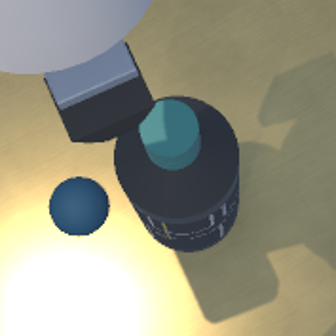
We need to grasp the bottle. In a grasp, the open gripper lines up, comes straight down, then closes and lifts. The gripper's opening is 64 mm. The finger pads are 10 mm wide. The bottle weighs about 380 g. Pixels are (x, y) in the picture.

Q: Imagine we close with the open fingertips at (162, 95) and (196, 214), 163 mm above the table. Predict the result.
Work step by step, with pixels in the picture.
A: Way in: clear.
The fingers overlap it by 30 mm from their tips.
Width at the pads: 28 mm
Once gripped, the pads press on it head-on.
Weight: about 380 g
Center of mass: (182, 178), 2 mm horizontally from the middle of where it's gripped
The pads can hold that.
Answer: It's held firmly, and lifts cleanly.
